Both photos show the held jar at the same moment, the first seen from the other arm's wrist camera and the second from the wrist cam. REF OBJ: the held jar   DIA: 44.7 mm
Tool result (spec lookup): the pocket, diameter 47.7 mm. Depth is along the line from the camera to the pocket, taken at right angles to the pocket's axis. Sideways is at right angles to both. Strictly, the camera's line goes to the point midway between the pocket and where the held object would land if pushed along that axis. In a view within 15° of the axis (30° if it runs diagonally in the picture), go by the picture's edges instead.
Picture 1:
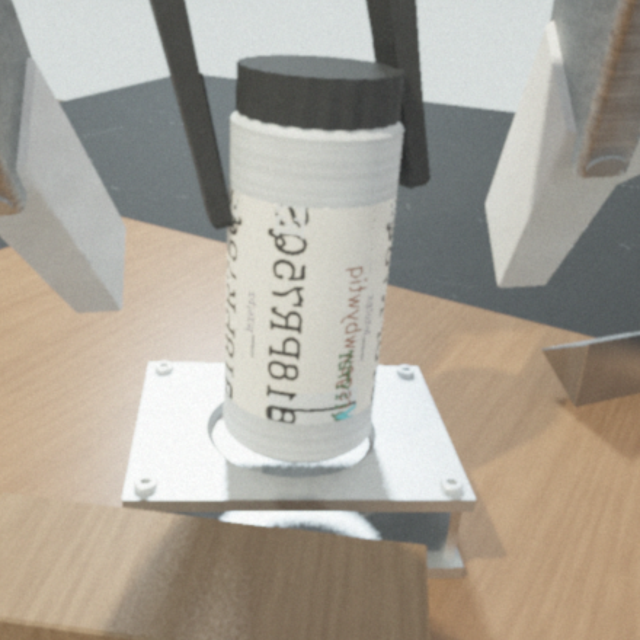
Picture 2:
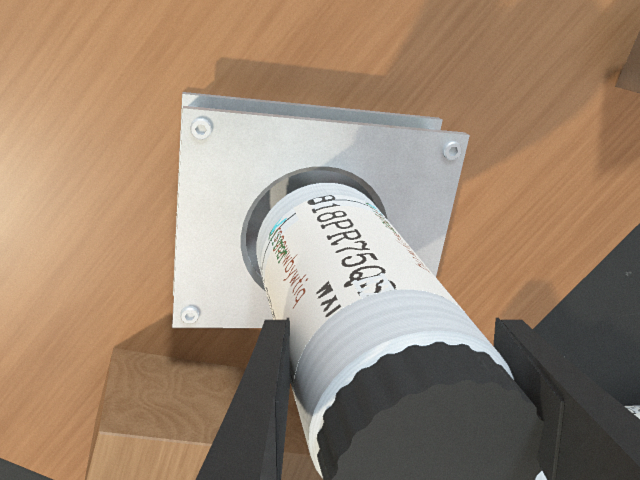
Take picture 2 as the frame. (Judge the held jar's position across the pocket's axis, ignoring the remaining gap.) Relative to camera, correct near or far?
Near

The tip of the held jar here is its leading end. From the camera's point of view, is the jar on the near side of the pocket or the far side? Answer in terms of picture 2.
The far side.

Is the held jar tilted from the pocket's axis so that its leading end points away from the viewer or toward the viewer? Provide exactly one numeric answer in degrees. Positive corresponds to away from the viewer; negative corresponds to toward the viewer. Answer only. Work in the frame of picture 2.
0.0
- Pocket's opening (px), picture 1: [291, 427]
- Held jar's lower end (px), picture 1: [296, 424]
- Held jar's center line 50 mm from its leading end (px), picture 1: [307, 270]
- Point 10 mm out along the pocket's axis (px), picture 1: [293, 398]
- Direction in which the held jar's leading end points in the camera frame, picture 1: [-0.06, 0.92, 0.39]
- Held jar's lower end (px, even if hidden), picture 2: [320, 243]
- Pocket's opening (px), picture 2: [316, 239]
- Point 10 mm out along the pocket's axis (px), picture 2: [322, 251]
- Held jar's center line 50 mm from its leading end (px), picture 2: [360, 319]
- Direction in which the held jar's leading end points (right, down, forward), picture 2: [-0.21, -0.41, 0.89]
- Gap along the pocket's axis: 1.5 mm
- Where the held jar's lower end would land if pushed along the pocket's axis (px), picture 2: [320, 241]
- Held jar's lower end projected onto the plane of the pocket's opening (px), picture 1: [296, 428]

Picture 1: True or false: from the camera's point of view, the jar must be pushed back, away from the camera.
True
